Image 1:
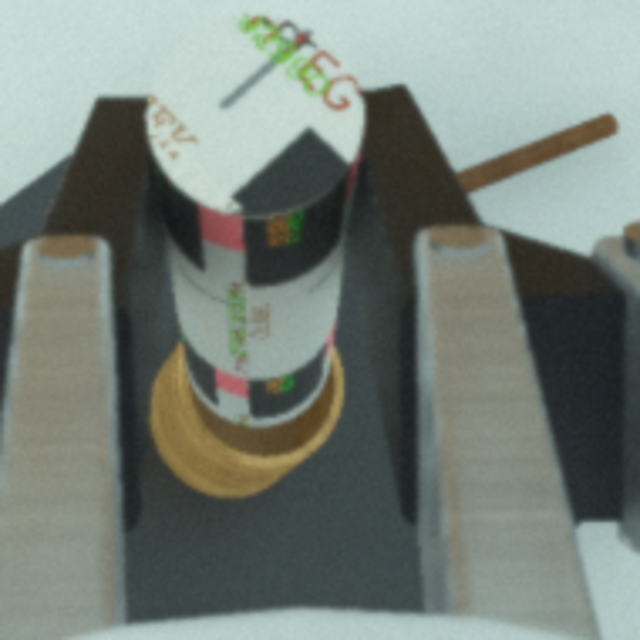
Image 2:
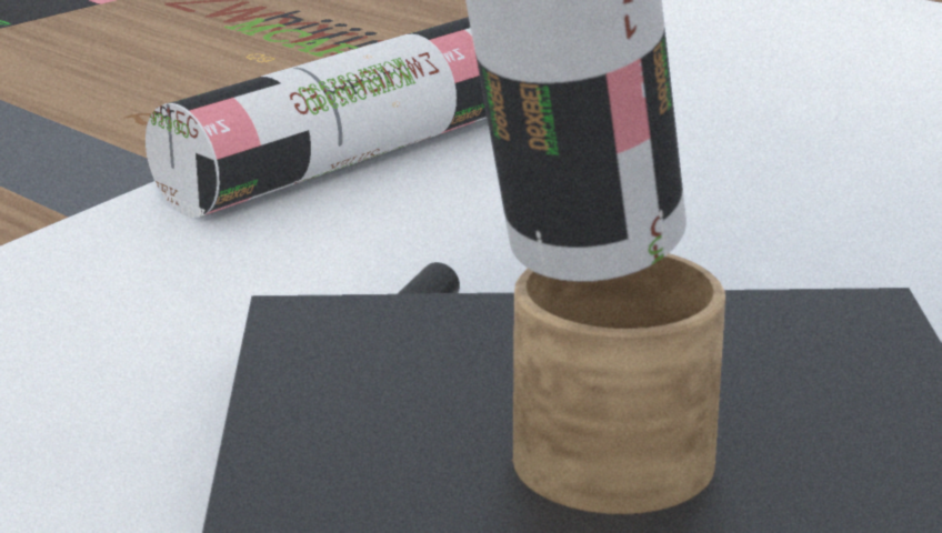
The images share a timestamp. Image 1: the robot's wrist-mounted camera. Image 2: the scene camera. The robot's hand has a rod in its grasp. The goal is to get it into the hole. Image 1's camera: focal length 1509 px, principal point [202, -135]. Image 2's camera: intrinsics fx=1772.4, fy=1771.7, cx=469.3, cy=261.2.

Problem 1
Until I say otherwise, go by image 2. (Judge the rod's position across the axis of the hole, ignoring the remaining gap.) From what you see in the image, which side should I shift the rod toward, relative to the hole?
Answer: The right
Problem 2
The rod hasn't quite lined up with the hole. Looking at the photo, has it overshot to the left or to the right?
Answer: It has overshot to the left.
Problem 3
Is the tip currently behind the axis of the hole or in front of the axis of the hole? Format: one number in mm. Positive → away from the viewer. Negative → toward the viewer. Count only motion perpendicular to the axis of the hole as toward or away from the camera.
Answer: -1.1
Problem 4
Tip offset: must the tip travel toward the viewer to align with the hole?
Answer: no
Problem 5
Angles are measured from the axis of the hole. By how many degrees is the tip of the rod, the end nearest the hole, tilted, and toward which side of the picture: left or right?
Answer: 8.2° to the right
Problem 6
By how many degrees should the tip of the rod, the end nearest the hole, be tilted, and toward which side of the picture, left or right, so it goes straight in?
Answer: 8.2° to the left
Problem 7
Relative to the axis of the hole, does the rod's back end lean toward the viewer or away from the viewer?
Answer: toward
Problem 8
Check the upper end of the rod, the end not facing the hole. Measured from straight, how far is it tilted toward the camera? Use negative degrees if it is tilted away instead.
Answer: 10.9°
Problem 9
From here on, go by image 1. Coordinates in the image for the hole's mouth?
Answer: [261, 377]
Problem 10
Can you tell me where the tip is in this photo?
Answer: [257, 350]
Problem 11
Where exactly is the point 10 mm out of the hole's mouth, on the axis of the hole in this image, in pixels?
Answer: [278, 359]
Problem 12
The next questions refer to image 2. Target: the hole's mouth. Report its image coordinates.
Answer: [619, 287]
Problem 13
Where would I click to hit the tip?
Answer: [597, 228]
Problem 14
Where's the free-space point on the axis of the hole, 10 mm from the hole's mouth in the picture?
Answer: [622, 208]
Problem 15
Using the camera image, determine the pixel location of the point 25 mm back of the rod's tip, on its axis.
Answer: [569, 36]
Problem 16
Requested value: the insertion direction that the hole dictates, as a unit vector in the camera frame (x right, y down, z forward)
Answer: [0.00, 0.91, 0.41]
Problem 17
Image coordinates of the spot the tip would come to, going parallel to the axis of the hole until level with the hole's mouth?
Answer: [595, 290]
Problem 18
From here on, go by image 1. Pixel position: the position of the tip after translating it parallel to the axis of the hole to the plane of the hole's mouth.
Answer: [244, 364]
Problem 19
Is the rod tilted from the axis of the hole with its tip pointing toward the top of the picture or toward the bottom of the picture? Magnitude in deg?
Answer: down, 0.5 degrees
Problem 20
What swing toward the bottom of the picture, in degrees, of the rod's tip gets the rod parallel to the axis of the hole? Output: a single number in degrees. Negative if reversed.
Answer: -0.5
